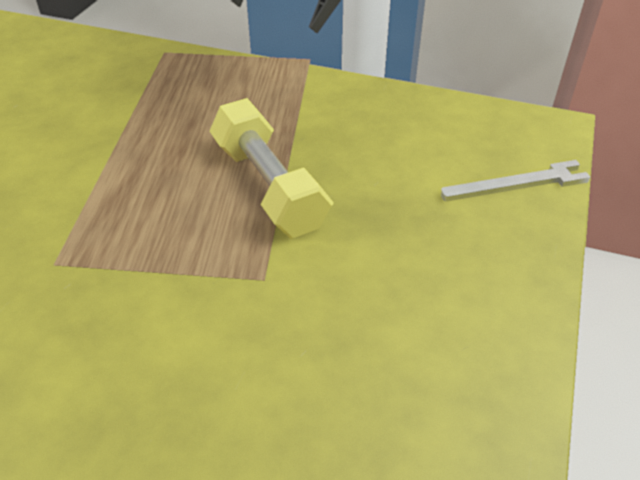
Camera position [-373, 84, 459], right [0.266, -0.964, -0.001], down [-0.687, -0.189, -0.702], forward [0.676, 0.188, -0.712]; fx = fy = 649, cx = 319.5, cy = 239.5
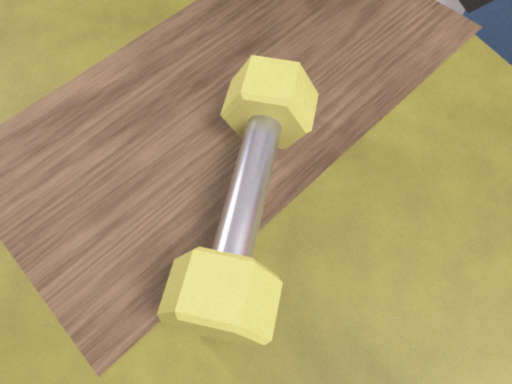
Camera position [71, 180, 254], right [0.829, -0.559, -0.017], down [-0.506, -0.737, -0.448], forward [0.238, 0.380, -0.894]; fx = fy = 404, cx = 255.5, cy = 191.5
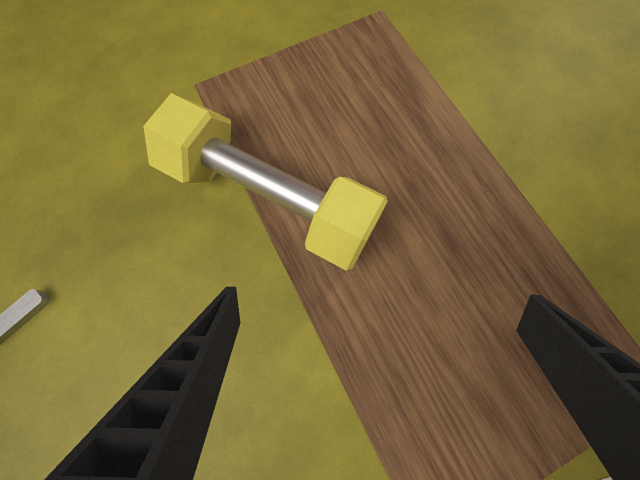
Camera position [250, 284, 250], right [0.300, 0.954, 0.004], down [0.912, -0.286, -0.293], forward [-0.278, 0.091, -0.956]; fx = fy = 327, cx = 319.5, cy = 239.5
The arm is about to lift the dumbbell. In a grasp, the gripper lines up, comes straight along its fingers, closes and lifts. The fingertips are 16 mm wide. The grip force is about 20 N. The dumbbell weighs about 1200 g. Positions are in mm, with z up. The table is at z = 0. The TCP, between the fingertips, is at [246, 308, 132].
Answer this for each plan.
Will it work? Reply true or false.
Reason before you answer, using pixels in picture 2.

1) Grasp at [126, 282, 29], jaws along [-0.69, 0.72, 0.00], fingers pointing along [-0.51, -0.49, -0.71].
Open fingertips: [167, 175] and [324, 204]
Their height above the table: 29 mm
Way in: clear.
The fingers overlap it by 24 mm from their tips.
Width at the pads: 23 mm
Once gripped, the pads press on it head-on.
Weight: about 1200 g
Center of mass: [248, 189]
The pads can hold that.
Answer: true
